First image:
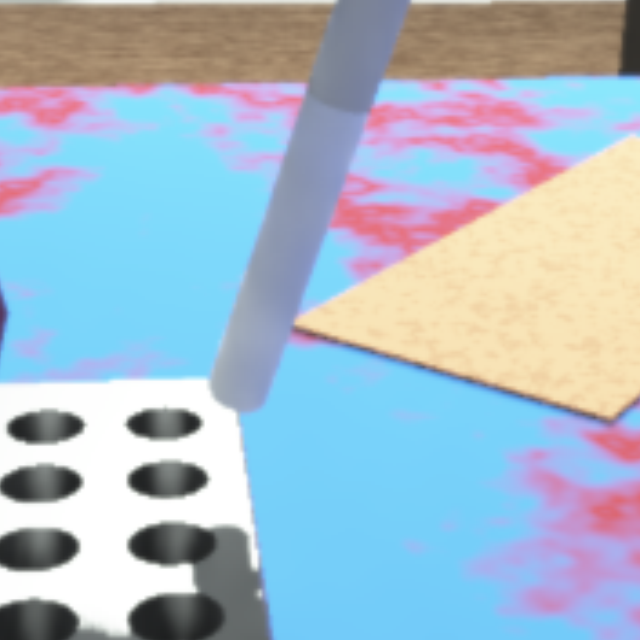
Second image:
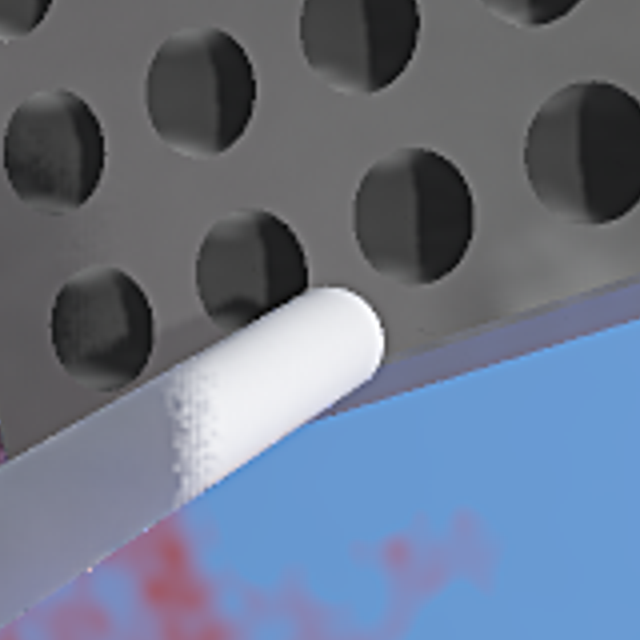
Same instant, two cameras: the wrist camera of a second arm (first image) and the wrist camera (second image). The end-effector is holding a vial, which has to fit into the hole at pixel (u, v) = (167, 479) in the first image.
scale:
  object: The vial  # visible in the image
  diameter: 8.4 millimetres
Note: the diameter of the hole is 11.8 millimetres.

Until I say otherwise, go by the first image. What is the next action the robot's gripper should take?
Tilt the vial's rear end 15° left and 8° away from the camera, pivoting on its tip. Move the vial 9.1 mm left and 1.5 mm away from the camera. Then slide it straight in.
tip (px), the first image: [235, 396]
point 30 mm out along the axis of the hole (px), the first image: [166, 279]
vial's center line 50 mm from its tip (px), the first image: [349, 69]
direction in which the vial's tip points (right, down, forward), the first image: [-0.32, 0.83, 0.45]
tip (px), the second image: [342, 333]
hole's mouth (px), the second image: [413, 216]
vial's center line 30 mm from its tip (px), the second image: [88, 491]
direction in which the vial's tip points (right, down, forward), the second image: [0.42, -0.35, 0.83]
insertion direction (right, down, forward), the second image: [0.38, -0.07, 0.92]
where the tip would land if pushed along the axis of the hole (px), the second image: [422, 324]
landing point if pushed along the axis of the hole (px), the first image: [234, 483]

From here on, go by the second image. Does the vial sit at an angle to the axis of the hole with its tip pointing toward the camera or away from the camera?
toward

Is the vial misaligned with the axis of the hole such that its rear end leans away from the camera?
yes

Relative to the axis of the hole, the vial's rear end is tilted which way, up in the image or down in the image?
down

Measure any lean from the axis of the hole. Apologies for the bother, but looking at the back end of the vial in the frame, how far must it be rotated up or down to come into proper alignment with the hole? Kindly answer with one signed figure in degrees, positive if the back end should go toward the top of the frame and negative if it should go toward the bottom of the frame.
+17°
